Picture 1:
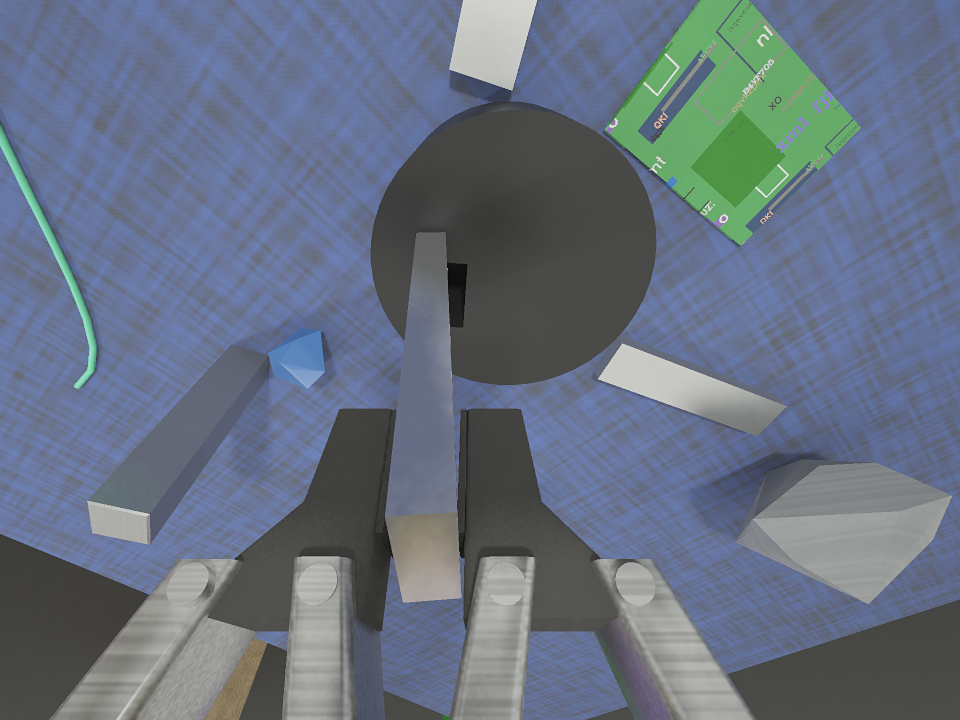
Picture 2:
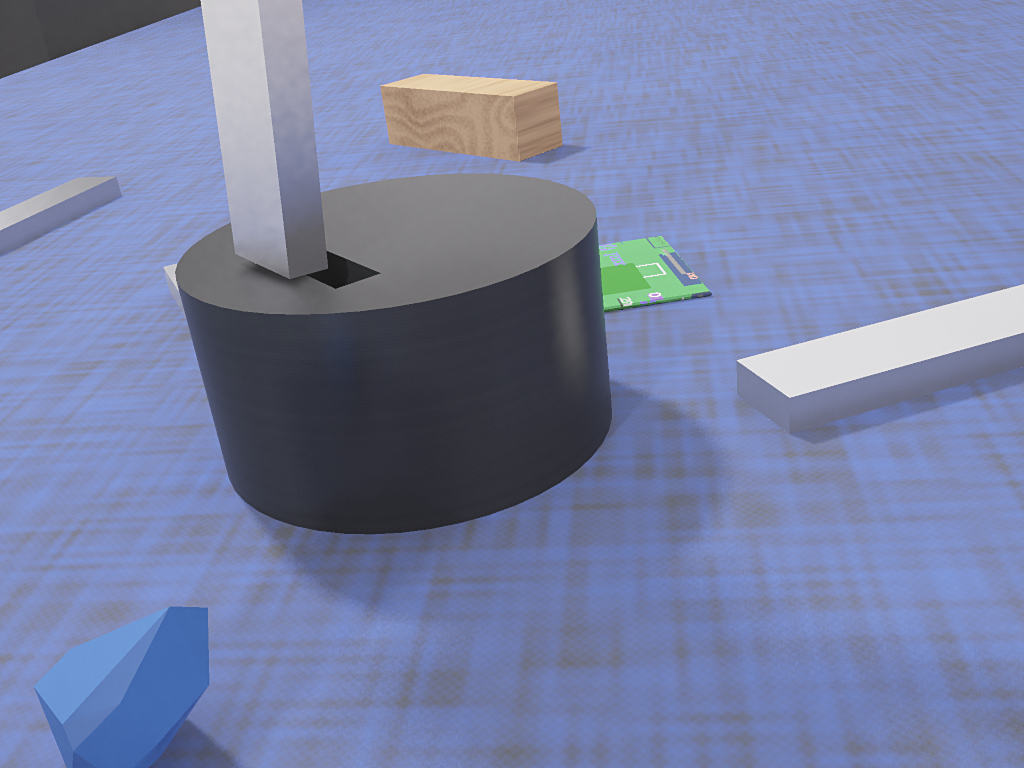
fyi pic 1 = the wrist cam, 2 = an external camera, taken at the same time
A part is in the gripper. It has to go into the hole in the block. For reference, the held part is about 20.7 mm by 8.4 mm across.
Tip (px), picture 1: x=433, y=266
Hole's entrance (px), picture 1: x=449, y=296
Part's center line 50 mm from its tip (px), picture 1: x=431, y=365
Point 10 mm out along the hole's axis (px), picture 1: x=448, y=310
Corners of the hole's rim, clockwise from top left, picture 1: x=435, y=261, x=467, y=264, x=463, y=327, x=433, y=325
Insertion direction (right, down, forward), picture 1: [0.00, -0.54, 0.84]
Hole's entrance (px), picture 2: x=330, y=268
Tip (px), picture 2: x=280, y=260
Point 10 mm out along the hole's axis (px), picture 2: x=320, y=218
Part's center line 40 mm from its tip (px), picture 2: x=255, y=47
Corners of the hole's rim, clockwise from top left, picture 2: x=281, y=263, x=325, y=250, x=381, y=273, x=335, y=288
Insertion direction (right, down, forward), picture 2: [0.11, 0.89, 0.44]
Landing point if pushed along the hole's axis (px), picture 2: x=281, y=265
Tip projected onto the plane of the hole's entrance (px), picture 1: x=433, y=264

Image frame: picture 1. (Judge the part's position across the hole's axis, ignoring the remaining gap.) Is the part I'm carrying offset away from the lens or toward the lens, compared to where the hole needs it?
It's offset toward the lens.

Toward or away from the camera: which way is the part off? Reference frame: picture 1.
Toward the camera

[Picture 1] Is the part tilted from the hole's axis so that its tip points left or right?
Left

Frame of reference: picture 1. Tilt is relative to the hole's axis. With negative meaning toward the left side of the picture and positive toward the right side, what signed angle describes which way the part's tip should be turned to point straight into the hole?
+4.9°

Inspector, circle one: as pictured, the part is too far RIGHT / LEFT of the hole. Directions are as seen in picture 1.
Left

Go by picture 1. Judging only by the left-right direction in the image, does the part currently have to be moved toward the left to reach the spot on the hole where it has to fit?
No

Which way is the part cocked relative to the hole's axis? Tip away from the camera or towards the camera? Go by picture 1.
Towards

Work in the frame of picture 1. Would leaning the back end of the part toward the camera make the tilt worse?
No

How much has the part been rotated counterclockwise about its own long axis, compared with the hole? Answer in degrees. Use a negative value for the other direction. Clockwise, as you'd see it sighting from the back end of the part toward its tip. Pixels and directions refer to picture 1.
+4.6

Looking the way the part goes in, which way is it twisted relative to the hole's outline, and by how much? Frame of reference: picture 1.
Counterclockwise, 4.6°
